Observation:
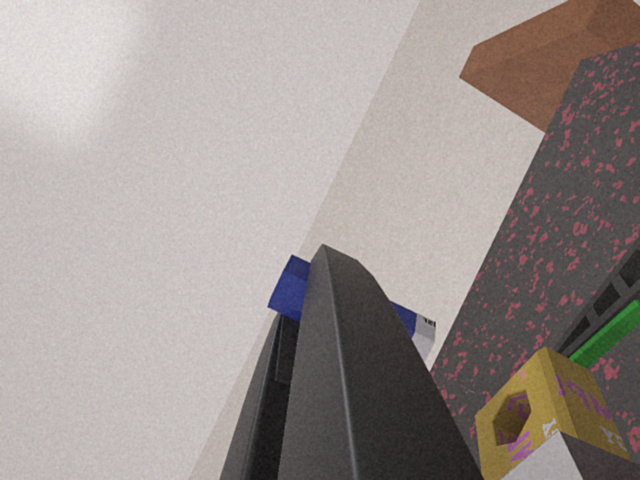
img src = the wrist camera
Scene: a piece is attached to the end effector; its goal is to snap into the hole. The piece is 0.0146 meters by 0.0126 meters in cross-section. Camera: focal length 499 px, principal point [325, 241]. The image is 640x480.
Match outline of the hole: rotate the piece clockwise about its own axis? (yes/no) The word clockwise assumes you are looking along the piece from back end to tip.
No
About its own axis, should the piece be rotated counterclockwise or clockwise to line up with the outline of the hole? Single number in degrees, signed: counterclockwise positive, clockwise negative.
6
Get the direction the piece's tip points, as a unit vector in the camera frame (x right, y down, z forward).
[0.90, 0.43, 0.01]
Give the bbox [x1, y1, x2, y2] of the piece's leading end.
[410, 322, 436, 373]
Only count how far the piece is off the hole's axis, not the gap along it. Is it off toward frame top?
Yes
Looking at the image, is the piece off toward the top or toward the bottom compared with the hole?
It's off toward the top of the image.
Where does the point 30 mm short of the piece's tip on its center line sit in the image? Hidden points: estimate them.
[313, 296]
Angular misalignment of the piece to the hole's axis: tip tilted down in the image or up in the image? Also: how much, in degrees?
Up, 4°
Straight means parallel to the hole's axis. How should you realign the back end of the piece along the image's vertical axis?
Tilt it up
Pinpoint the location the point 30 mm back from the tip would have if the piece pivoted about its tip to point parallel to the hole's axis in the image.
[317, 289]
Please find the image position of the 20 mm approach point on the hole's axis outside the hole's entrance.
[442, 379]
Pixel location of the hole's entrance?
[510, 417]
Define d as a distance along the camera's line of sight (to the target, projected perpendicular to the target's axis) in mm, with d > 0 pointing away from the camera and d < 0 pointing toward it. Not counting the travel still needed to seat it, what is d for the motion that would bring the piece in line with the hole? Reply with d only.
2
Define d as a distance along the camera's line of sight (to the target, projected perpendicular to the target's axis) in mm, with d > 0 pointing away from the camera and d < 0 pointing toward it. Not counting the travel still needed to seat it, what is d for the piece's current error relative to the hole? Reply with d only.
-2
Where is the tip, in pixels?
[423, 348]
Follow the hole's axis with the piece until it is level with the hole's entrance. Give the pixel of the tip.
[522, 403]
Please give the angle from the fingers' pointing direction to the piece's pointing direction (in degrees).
102°
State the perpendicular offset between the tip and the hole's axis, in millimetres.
5 mm
